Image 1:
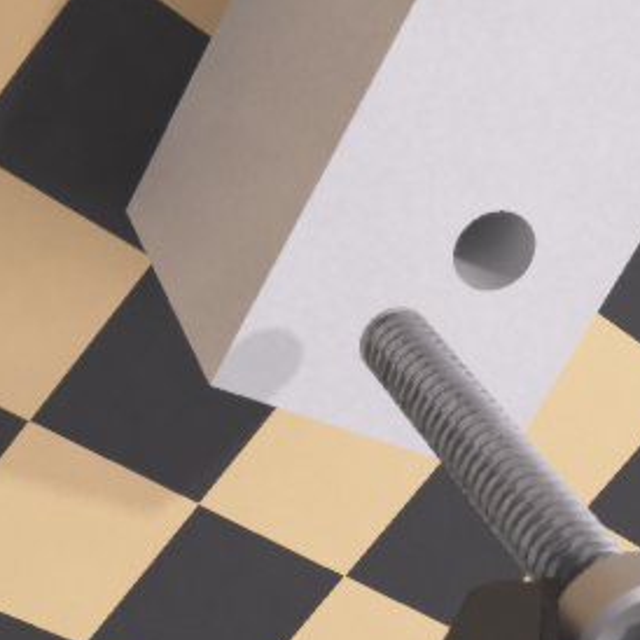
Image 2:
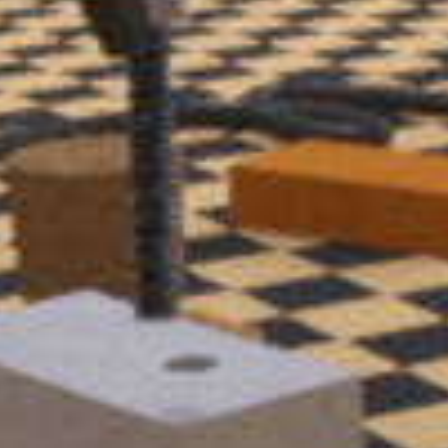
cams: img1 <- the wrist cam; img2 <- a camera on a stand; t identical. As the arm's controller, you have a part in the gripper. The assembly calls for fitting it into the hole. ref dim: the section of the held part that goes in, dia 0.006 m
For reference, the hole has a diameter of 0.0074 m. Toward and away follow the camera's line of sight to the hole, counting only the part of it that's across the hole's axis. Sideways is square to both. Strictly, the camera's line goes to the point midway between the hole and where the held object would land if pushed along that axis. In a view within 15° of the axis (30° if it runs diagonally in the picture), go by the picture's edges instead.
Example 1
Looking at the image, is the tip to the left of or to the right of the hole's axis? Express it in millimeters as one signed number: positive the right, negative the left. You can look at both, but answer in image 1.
-10.7
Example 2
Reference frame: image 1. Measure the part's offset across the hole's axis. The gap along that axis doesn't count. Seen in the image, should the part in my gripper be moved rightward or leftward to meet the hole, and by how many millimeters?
Rightward, 10.7 mm
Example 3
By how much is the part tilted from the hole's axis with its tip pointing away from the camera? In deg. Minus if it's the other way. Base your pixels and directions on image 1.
-2
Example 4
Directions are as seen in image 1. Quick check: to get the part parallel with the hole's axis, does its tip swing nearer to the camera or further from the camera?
Further
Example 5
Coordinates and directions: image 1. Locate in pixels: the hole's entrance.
(494, 251)
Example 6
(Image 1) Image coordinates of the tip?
(393, 339)
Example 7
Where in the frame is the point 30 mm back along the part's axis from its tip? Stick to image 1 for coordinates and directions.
(566, 552)
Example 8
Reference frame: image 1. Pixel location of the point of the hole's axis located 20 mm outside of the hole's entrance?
(589, 368)
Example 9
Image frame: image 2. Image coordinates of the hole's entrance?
(190, 364)
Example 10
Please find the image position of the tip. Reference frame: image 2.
(156, 318)
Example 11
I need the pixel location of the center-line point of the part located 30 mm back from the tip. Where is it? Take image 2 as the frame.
(148, 76)
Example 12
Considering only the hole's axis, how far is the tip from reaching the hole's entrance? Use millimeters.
9.5 mm
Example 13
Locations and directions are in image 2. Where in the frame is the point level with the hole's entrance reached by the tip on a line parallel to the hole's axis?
(161, 391)
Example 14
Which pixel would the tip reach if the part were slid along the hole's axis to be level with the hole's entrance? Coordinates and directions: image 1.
(356, 283)
